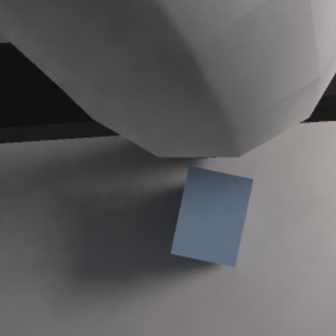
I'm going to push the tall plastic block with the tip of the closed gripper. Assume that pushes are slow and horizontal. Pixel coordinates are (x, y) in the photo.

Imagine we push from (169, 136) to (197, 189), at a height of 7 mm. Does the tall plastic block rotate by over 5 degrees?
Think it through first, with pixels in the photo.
In the photo, it goes mostly down.
The center of mass is at (212, 219).
The push's line passes through the center of mass.
Pushing down, through the center of mass, slides it with almost no turn.
Answer: No.
